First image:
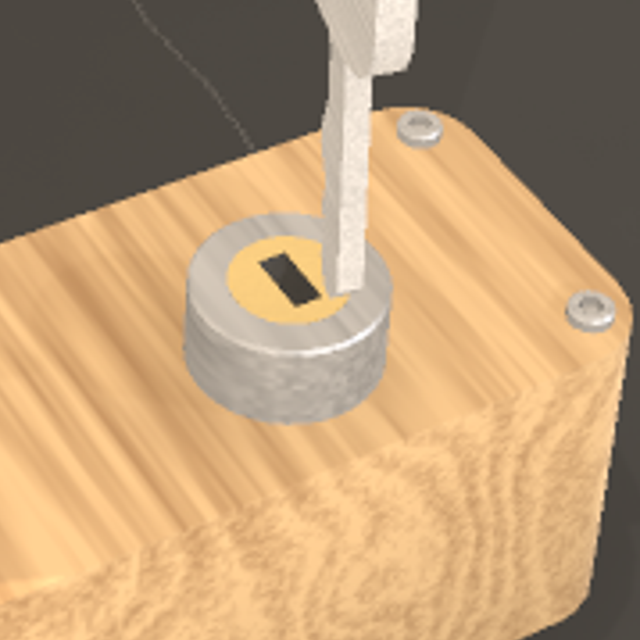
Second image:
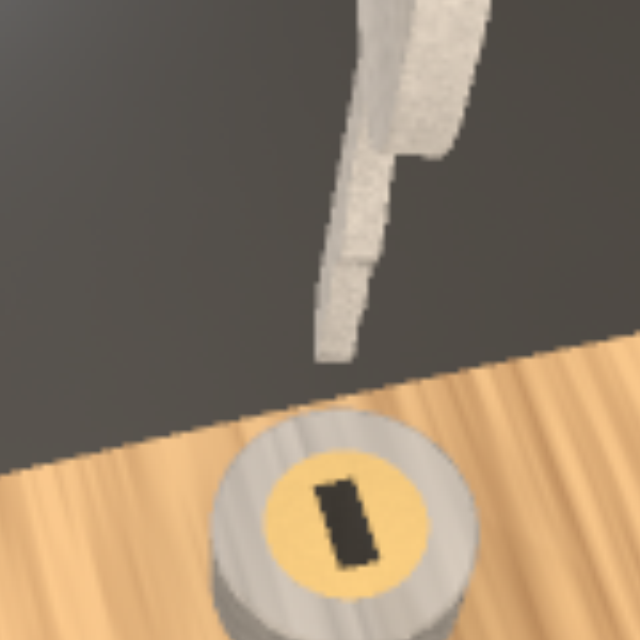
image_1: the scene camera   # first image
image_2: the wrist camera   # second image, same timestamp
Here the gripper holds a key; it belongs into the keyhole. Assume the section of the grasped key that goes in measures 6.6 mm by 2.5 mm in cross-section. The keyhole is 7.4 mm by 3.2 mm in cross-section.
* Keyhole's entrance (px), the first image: [289, 279]
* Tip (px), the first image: [339, 288]
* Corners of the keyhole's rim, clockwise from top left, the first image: [257, 262], [284, 252], [323, 297], [295, 307]
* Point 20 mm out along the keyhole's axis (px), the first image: [301, 127]
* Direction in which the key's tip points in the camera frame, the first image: [0.00, 0.81, 0.59]
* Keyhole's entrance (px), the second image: [346, 523]
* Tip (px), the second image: [331, 350]
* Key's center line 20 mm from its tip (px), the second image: [364, 186]
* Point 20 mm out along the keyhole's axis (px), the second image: [369, 390]
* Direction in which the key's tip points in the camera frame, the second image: [-0.05, 0.39, 0.92]
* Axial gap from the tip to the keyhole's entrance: 8 mm
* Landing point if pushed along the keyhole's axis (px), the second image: [324, 404]
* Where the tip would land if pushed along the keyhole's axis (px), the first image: [333, 350]
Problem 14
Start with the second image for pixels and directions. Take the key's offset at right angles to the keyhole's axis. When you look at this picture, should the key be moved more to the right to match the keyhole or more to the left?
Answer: right
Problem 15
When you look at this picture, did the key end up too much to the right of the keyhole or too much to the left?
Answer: left
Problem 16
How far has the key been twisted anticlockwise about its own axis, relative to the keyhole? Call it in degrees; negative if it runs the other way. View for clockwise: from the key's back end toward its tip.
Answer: -14.9
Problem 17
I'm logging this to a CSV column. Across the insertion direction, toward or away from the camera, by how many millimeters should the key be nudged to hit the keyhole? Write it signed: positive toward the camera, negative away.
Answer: 10
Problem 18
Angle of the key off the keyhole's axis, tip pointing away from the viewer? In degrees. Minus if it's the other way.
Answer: -1.2
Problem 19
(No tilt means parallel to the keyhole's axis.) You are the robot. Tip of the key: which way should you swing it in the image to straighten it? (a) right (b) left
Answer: a
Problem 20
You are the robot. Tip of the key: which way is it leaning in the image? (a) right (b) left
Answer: b
